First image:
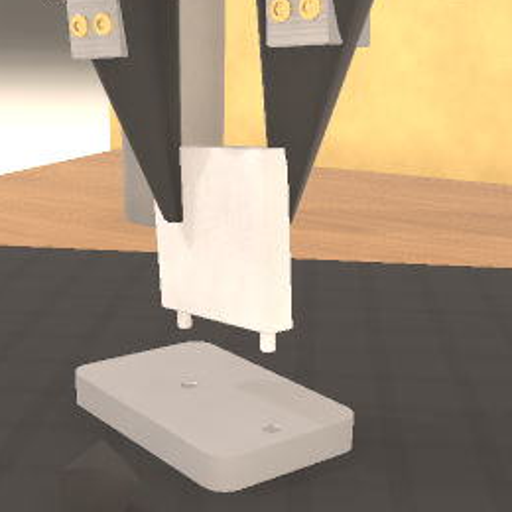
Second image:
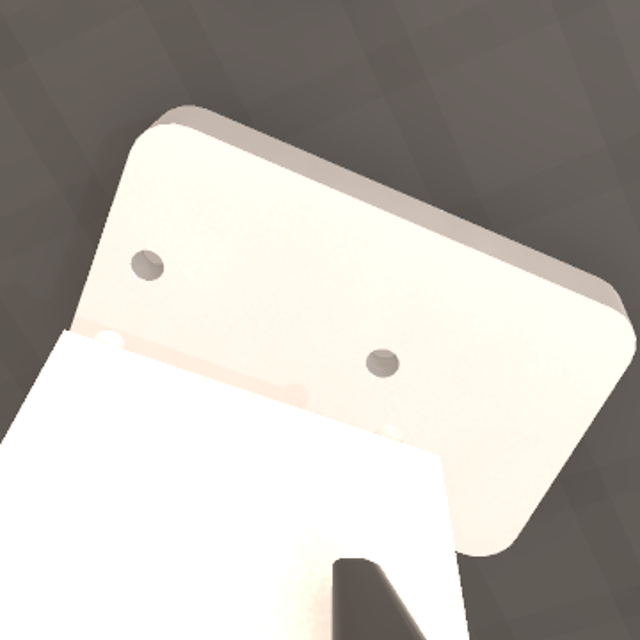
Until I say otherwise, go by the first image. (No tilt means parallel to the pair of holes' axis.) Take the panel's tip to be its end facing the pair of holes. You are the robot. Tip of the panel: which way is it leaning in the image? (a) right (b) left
a

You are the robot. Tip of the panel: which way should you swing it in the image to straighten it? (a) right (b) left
b

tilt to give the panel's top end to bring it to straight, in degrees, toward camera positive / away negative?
+5°

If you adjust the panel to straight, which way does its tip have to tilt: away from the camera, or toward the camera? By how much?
Away from the camera, 5 degrees

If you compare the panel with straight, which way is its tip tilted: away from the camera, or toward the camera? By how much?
Toward the camera, 5 degrees

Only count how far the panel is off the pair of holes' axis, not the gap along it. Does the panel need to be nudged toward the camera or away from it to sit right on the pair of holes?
Toward it

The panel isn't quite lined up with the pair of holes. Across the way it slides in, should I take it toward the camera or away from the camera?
toward

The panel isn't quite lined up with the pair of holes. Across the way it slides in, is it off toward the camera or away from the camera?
away

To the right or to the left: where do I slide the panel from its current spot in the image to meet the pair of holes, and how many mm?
To the right, 1.5 mm

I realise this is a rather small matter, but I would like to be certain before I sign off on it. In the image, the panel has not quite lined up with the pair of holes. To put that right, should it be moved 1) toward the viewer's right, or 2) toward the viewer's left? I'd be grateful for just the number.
1
